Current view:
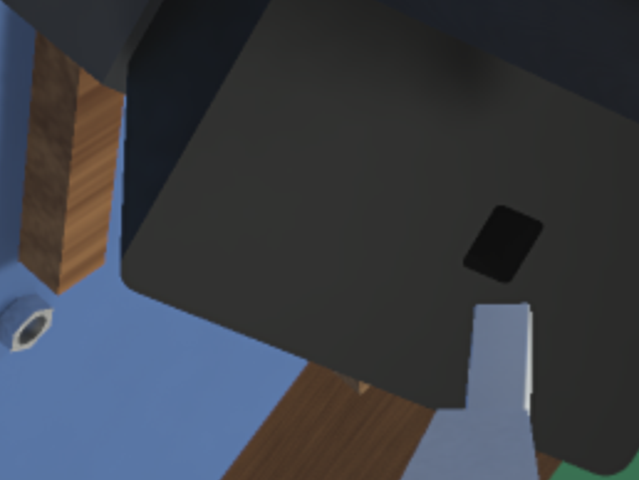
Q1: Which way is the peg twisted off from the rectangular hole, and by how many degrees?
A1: Counterclockwise, 31°
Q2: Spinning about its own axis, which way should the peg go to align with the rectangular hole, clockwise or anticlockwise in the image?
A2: It should go clockwise.
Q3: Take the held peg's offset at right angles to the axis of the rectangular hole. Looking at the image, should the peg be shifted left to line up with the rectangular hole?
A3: No
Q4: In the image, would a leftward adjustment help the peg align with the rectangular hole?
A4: No
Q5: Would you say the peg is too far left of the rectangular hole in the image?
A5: Yes
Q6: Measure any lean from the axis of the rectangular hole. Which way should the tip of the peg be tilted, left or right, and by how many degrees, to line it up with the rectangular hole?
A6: Left, 11 degrees
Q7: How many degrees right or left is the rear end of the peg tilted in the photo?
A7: 11° left.
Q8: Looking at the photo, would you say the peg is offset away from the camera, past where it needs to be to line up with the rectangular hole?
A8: No
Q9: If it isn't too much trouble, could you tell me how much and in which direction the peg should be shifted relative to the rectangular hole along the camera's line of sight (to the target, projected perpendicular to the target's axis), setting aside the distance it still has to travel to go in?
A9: 7.9 mm away from the camera
